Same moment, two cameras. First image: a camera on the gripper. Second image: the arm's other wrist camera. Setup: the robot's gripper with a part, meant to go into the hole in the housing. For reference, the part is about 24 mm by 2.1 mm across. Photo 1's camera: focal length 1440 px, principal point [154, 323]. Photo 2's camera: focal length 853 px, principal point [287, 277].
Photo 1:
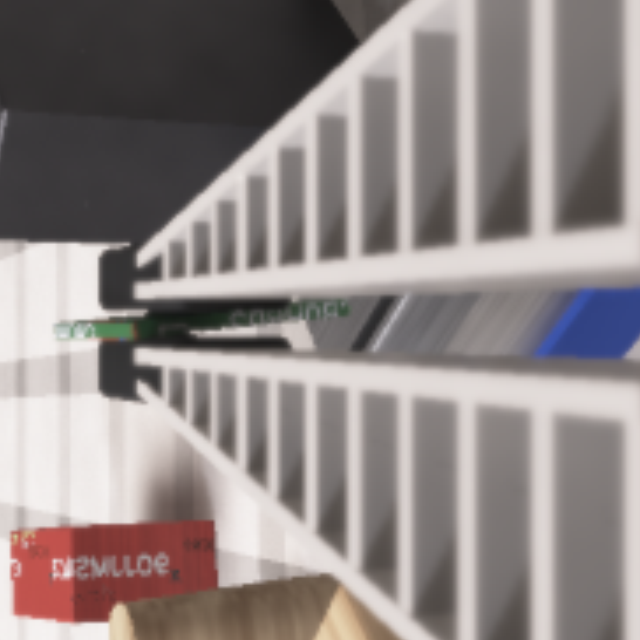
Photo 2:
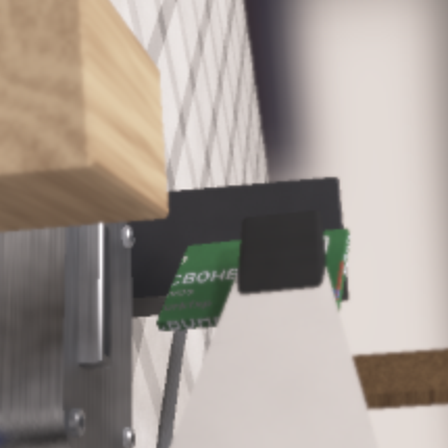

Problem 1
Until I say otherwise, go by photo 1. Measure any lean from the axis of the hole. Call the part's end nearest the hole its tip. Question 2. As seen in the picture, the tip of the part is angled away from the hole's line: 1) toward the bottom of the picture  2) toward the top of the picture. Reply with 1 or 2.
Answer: 2
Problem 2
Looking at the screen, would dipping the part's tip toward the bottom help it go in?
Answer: Yes
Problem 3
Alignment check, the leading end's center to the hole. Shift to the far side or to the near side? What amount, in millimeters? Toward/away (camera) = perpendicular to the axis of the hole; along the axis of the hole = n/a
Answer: 0 mm
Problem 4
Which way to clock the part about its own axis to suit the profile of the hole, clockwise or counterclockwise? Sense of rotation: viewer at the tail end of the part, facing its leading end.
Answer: Counterclockwise
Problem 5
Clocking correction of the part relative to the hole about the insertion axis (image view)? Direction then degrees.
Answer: CCW 40 deg
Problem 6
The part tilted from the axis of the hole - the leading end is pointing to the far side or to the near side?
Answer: Far side
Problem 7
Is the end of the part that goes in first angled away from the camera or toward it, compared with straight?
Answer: away
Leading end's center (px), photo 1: [299, 308]
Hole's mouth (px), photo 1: [379, 312]
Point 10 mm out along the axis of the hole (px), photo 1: [316, 310]
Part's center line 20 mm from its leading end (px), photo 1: [172, 322]
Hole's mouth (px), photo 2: [106, 290]
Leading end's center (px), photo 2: [174, 286]
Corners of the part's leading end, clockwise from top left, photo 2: [187, 245], [190, 254], [158, 331], [155, 322]
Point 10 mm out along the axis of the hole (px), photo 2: [159, 286]
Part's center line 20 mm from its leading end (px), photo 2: [278, 276]
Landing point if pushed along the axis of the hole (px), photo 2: [107, 291]
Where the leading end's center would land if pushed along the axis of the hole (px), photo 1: [379, 309]
